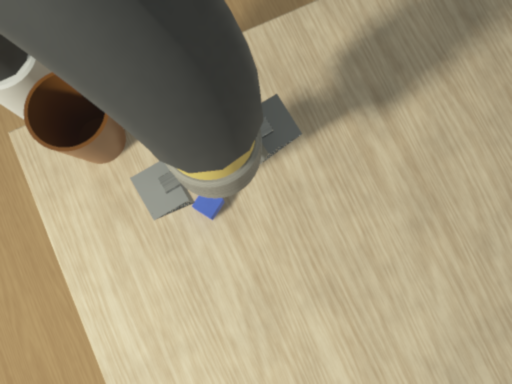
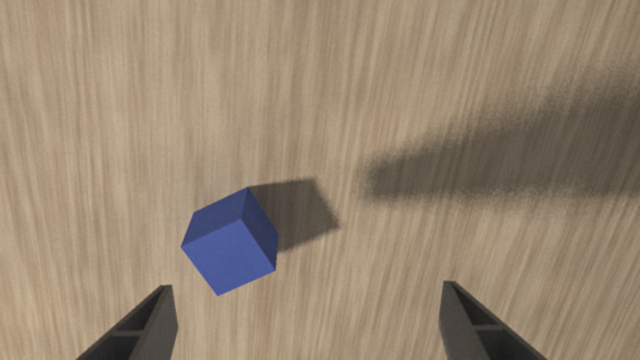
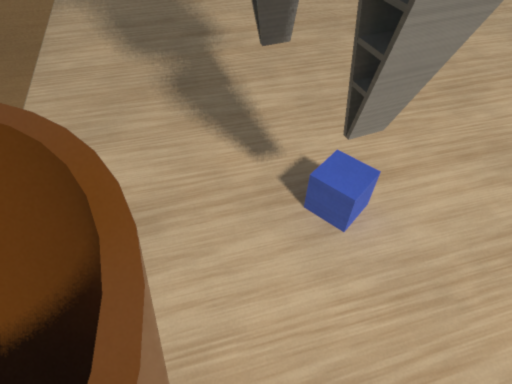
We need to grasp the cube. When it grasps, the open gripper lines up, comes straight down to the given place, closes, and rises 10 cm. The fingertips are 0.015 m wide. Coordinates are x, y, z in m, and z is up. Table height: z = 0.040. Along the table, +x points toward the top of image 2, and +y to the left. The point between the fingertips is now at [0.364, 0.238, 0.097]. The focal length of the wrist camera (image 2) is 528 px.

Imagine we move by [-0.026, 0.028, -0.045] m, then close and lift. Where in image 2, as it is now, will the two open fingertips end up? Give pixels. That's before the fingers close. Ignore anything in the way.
[134, 282] and [331, 280]

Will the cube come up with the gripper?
No.

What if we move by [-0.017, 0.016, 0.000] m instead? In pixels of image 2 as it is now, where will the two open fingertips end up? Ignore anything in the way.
[126, 353] and [379, 349]

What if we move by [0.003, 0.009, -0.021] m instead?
[158, 254] and [396, 251]
